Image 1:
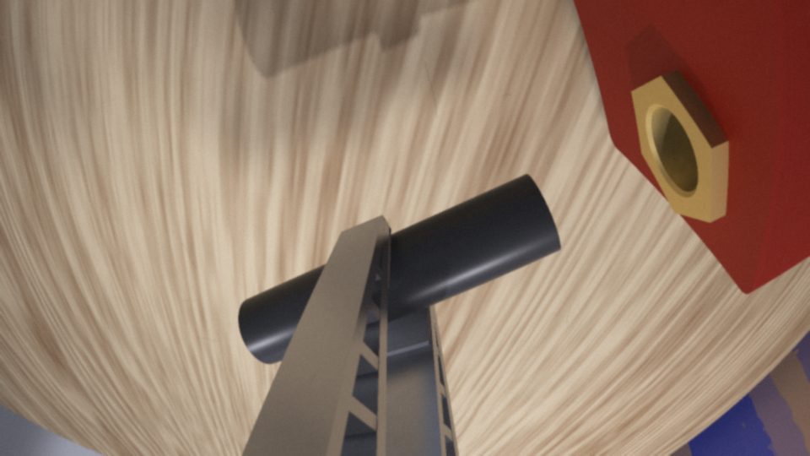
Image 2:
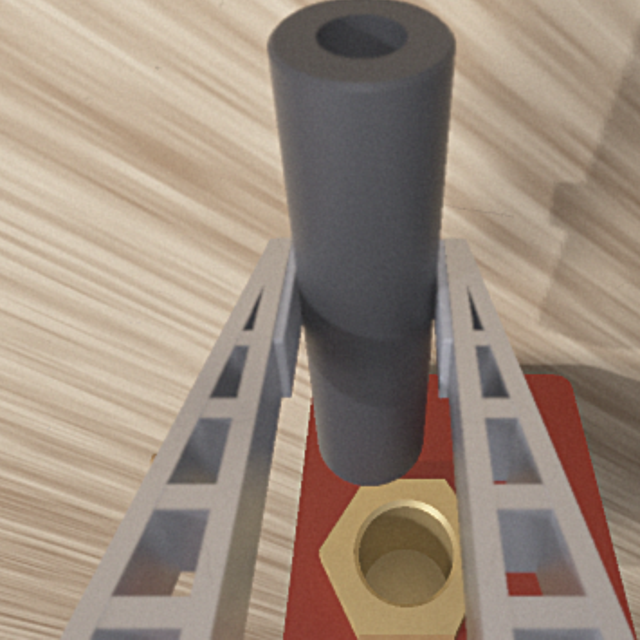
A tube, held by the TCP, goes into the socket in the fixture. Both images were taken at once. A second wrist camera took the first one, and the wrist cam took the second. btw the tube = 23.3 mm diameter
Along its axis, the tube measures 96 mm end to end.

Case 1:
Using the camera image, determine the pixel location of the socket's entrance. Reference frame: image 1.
(670, 151)
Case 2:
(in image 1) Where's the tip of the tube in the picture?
(542, 212)
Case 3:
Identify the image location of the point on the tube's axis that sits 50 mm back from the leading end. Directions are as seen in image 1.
(382, 282)
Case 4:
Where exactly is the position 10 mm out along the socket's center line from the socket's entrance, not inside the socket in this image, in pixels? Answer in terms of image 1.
(640, 164)
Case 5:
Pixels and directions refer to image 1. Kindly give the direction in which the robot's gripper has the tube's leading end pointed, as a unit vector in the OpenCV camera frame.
[0.90, -0.40, -0.18]
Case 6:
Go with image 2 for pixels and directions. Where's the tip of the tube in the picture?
(371, 434)
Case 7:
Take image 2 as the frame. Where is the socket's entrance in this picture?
(406, 550)
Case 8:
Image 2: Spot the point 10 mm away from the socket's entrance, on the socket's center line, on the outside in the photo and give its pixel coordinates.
(406, 530)
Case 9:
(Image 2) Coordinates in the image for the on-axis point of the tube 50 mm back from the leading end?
(367, 283)
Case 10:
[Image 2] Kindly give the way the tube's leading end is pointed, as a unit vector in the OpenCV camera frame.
[-0.01, 0.74, 0.67]
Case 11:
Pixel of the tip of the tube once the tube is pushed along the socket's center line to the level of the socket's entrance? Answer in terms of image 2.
(374, 521)
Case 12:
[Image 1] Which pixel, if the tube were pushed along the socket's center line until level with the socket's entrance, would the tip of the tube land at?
(659, 163)
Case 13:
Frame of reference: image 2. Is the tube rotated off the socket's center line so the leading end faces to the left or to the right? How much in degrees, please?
Left, 1°
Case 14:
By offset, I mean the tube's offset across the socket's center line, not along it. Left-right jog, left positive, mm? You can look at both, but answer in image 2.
-7.9 mm
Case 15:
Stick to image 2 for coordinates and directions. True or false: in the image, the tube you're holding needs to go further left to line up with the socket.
False
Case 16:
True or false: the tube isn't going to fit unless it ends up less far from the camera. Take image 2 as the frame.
True
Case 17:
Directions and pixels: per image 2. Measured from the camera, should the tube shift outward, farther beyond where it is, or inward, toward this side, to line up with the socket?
Inward
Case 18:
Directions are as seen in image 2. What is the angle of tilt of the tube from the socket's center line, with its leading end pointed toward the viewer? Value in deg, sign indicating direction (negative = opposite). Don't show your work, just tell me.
-5
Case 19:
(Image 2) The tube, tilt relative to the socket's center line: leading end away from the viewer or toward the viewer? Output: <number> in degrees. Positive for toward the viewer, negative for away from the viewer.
-5
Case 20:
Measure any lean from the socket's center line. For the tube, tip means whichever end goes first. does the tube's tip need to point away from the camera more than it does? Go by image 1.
no
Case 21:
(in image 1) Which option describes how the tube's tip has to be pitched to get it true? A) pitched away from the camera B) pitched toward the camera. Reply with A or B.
B
